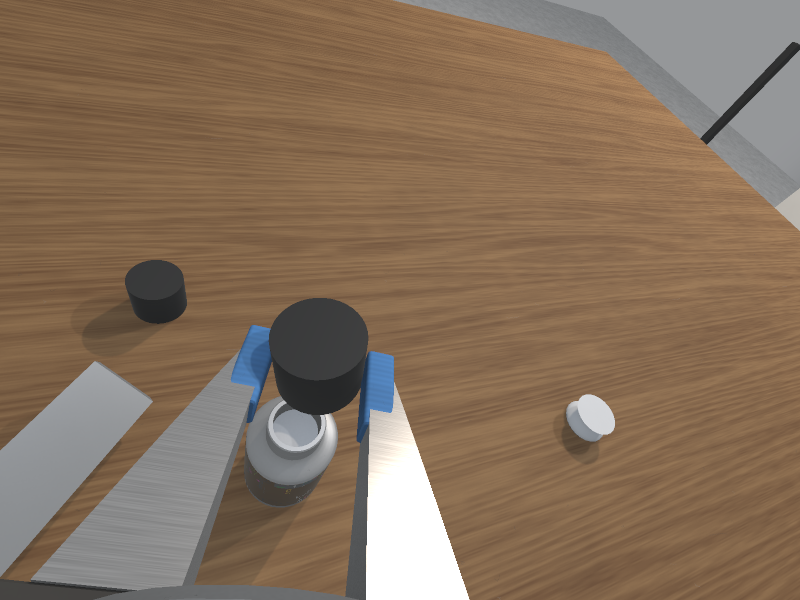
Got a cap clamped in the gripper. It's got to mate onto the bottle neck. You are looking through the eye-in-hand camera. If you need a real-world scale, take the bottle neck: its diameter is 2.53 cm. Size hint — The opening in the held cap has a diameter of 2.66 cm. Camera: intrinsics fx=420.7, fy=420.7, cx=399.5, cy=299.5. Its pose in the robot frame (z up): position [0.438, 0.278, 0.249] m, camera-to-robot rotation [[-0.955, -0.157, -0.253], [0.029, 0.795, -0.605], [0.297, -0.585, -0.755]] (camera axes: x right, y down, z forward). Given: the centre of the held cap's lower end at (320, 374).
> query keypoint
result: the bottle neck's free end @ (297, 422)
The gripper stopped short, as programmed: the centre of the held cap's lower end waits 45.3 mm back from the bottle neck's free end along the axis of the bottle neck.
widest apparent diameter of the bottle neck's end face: 57 px
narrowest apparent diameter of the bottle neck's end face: 54 px
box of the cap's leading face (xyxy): [276, 339, 362, 415]
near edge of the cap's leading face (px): (307, 414)
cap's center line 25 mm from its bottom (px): (319, 336)
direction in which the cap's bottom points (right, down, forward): [-0.14, 0.61, 0.78]
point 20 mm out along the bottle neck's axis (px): (303, 404)
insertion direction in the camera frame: [-0.30, 0.59, 0.75]
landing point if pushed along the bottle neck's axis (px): (304, 421)
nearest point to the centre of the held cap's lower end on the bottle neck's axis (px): (312, 376)
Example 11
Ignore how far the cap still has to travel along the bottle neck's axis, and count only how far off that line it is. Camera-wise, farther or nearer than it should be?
Farther
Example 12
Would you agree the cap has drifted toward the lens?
No
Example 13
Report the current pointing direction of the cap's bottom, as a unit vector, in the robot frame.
[-0.16, 0.01, -0.99]
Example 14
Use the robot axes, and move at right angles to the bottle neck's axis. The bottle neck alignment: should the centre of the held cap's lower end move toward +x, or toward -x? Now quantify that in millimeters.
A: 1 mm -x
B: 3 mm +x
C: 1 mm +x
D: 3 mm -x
B
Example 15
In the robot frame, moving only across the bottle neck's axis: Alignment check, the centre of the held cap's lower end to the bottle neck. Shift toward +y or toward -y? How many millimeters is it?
+y, 1 mm
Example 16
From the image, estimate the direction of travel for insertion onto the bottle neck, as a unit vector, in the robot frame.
[0.00, 0.00, -1.00]
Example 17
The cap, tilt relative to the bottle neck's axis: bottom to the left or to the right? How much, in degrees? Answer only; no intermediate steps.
right, 9°
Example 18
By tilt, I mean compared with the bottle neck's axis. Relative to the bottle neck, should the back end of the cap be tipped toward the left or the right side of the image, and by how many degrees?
Toward the right side, 9 degrees
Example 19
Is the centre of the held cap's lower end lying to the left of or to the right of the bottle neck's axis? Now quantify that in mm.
right, 3 mm
